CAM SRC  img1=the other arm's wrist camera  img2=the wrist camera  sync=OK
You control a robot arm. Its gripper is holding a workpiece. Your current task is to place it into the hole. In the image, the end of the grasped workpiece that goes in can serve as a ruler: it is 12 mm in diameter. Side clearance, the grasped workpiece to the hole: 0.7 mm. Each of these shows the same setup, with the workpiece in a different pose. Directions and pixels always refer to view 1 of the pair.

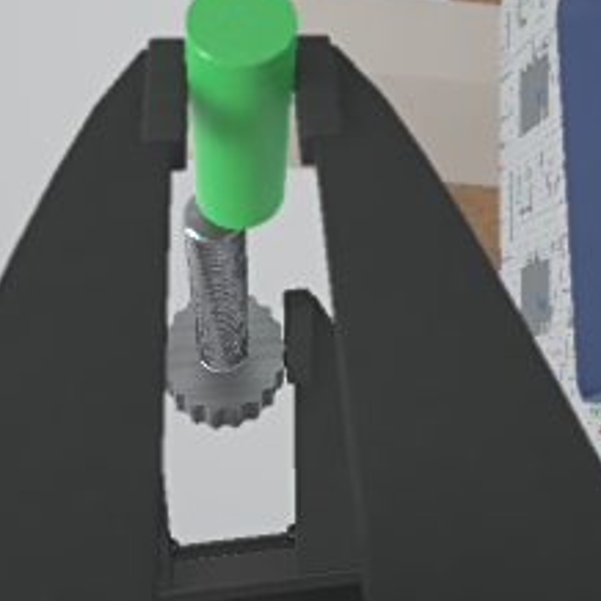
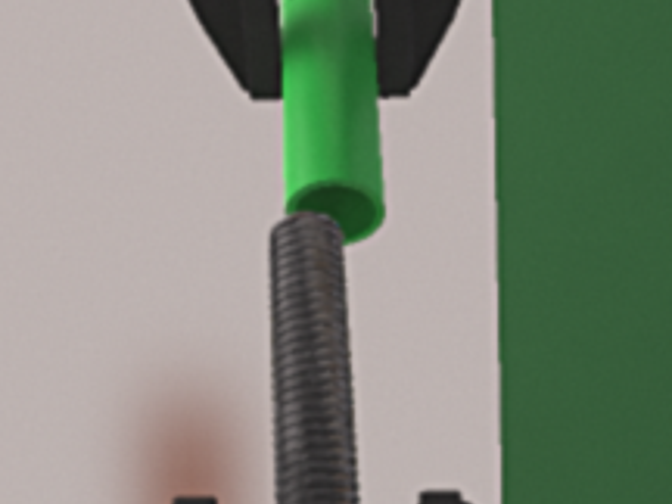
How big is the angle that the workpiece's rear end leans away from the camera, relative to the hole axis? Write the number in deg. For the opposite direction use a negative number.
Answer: -2

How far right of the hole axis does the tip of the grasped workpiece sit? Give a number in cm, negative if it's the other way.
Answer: -0.47
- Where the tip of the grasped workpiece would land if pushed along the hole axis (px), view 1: [213, 198]

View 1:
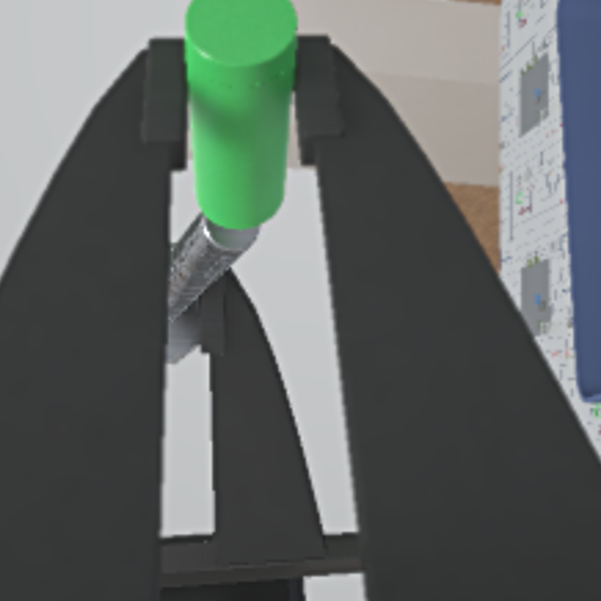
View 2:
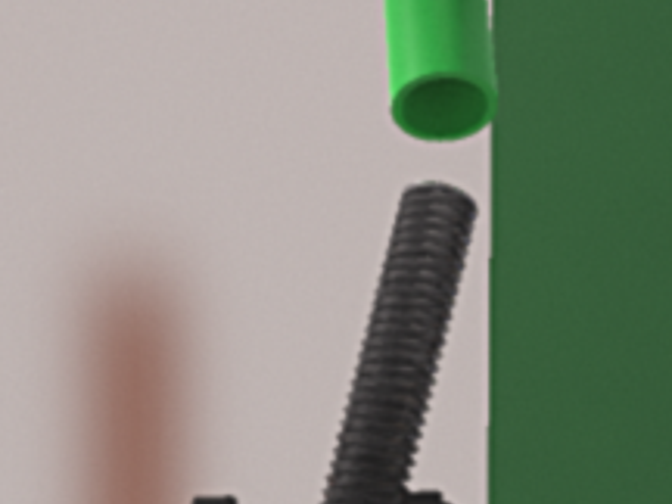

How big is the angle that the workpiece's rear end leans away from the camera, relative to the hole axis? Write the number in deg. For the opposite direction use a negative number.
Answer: 10

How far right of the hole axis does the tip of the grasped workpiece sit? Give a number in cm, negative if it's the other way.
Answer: -0.15
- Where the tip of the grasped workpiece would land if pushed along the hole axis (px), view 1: [232, 181]

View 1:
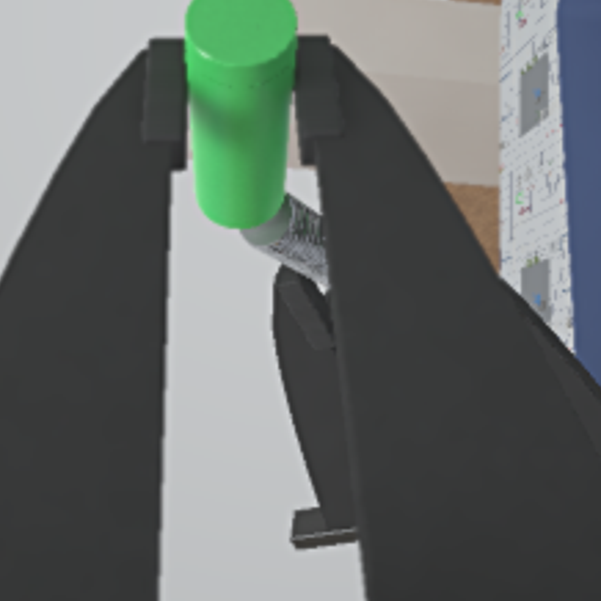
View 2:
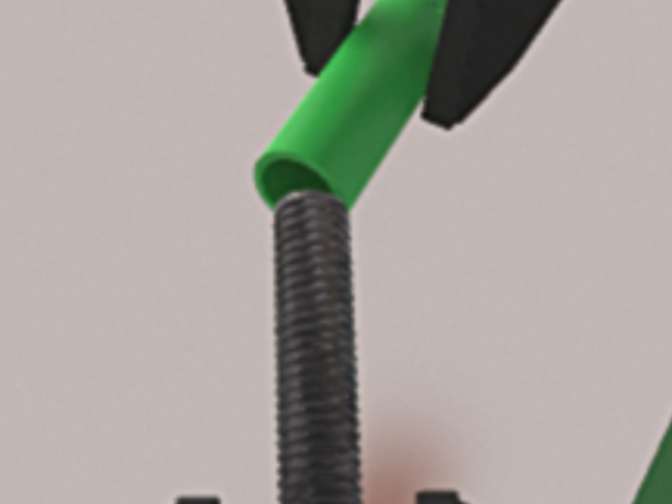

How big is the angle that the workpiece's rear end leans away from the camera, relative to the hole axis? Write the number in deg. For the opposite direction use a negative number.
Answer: 11

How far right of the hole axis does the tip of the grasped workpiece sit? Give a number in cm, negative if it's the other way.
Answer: 0.46
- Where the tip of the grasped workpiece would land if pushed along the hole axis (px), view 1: [265, 202]

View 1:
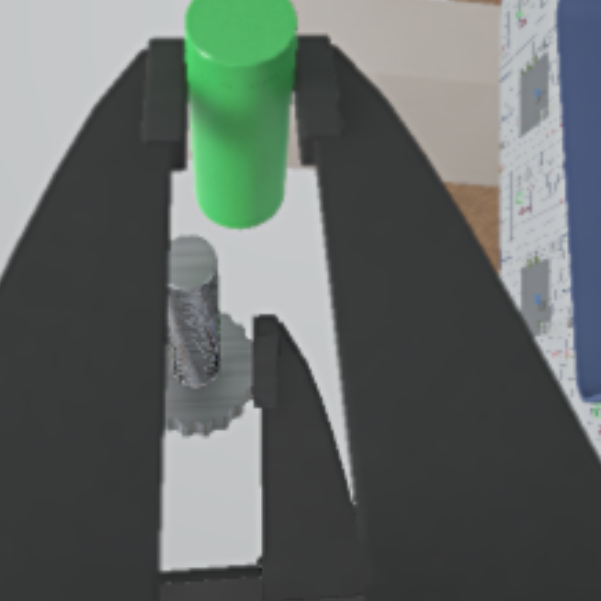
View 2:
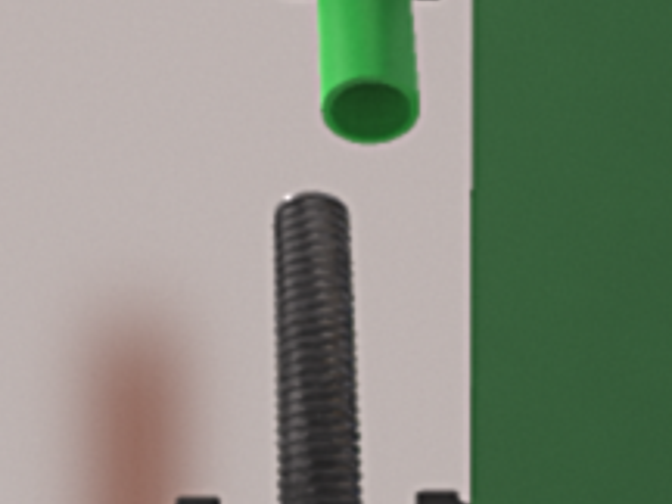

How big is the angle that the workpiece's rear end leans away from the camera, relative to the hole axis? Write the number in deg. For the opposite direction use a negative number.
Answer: 2

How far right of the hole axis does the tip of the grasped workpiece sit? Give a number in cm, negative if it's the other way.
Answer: -1.03
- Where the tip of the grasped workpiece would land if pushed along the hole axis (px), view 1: [182, 205]

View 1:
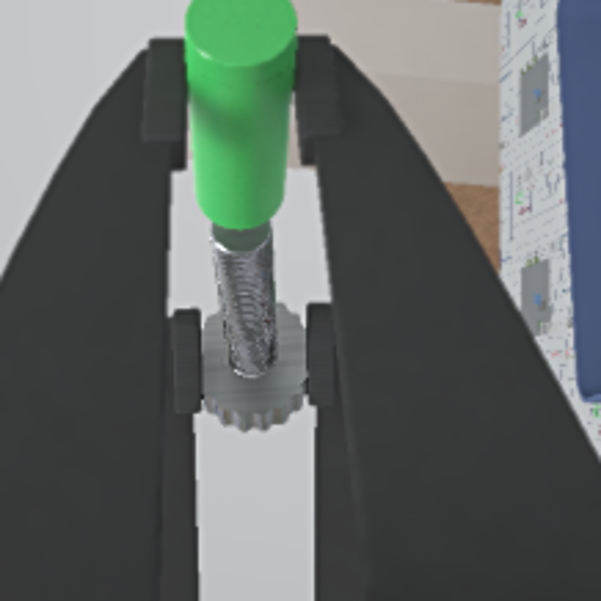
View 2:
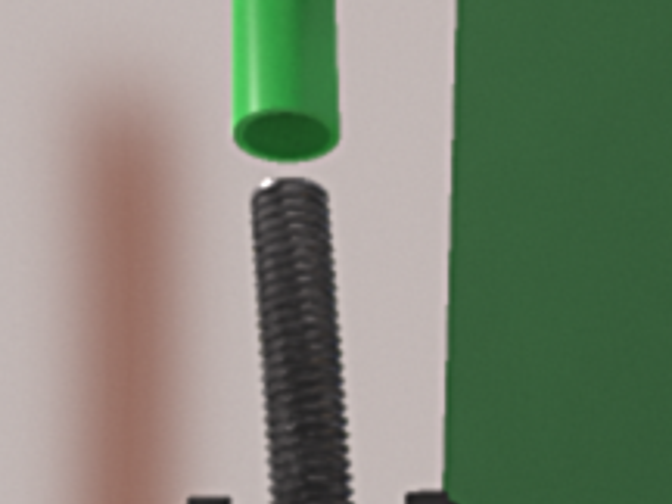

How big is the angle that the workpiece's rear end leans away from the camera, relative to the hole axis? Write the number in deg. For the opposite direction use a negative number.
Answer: -1

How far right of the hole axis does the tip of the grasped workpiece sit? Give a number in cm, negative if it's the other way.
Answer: 0.02
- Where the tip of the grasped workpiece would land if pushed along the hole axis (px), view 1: [241, 198]
